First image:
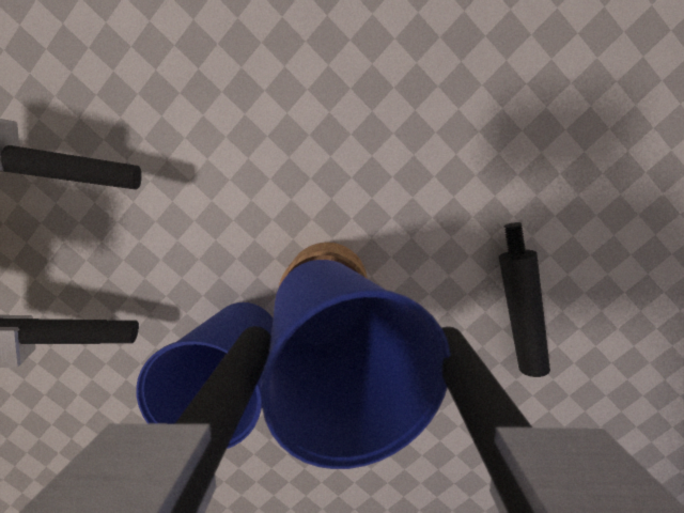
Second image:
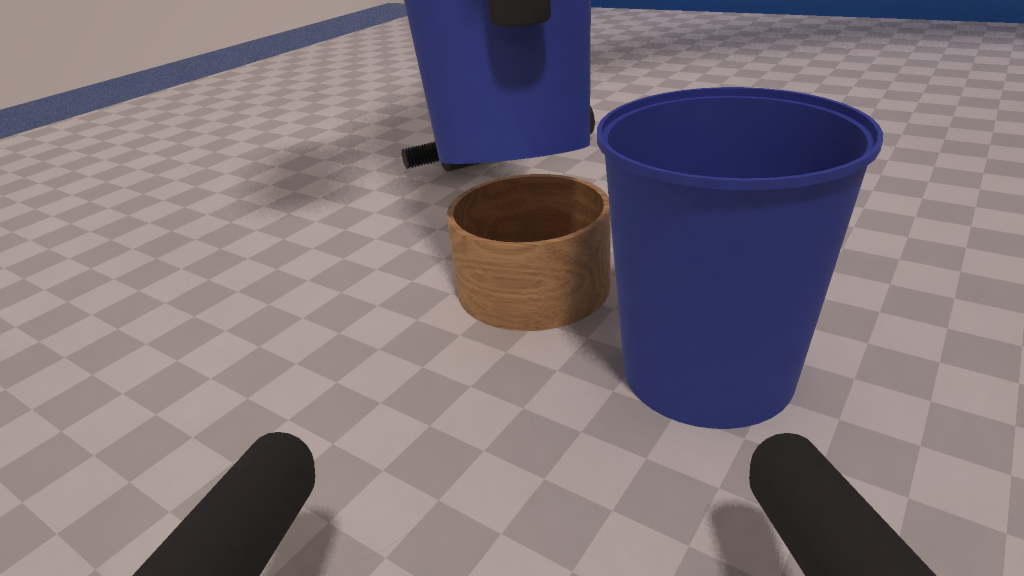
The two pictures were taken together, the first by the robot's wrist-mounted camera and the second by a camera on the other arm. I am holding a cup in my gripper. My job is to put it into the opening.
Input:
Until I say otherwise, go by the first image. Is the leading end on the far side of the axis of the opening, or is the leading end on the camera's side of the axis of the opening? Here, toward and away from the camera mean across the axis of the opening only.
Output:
Camera's side

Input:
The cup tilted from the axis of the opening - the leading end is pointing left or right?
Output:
Left
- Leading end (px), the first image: [320, 303]
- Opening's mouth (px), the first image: [323, 296]
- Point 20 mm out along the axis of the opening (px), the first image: [320, 309]
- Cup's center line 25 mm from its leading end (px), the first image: [331, 323]
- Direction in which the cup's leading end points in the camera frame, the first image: [-0.24, -0.22, 0.94]
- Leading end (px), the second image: [514, 152]
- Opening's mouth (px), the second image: [528, 206]
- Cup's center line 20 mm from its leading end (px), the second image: [507, 84]
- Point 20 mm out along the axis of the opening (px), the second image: [523, 147]
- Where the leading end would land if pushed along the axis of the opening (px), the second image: [518, 207]
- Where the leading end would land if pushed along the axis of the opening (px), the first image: [323, 291]

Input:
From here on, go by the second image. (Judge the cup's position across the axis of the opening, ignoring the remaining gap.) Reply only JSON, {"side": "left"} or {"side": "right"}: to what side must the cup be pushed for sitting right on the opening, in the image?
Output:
{"side": "right"}

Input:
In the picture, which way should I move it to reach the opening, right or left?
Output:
right
